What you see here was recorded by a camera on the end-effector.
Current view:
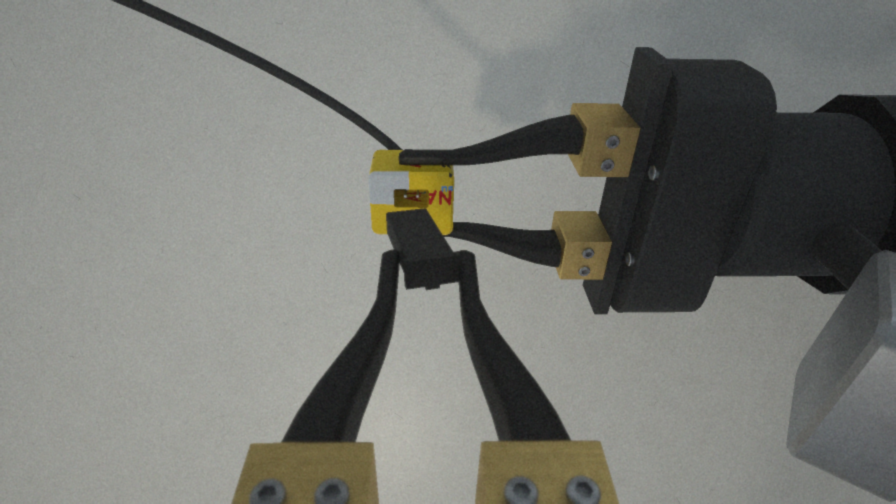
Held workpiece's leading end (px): (406, 220)
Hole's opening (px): (411, 198)
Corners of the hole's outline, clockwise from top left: (393, 189), (428, 189), (428, 207), (394, 207)
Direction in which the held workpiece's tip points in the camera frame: [-0.28, -0.46, 0.85]
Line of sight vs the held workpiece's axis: 27 deg
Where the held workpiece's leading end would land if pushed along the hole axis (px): (410, 167)
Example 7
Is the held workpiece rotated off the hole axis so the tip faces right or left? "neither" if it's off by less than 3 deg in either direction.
Left
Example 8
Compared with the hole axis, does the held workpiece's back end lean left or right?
Right
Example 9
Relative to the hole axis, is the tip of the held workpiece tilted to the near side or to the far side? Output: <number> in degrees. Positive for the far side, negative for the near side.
+8
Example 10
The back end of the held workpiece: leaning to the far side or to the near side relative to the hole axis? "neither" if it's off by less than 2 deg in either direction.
Near side
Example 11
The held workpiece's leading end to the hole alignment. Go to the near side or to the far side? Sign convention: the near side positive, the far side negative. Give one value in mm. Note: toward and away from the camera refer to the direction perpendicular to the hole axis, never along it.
-11.6
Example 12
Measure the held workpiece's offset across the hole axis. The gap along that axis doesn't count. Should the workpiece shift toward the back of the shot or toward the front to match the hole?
Toward the back
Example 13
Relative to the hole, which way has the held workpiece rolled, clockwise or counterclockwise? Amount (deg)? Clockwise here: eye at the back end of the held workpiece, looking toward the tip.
0 deg
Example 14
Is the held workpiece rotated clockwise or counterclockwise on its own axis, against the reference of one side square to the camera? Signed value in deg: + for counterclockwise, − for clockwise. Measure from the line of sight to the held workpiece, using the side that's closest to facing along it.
-23
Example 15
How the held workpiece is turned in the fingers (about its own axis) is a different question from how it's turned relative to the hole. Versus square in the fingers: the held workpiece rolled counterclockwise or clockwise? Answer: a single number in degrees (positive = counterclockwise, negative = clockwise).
+1
